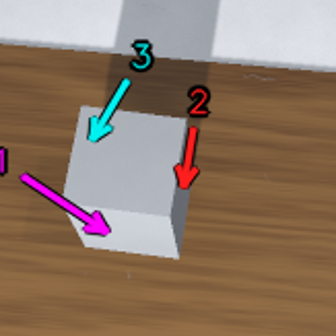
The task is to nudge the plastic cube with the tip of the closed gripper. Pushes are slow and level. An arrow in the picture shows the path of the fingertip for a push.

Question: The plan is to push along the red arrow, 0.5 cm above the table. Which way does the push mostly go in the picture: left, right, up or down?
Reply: down

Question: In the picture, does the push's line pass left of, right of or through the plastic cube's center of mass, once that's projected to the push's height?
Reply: Right of it

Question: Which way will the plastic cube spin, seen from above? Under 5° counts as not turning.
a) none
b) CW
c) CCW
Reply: b
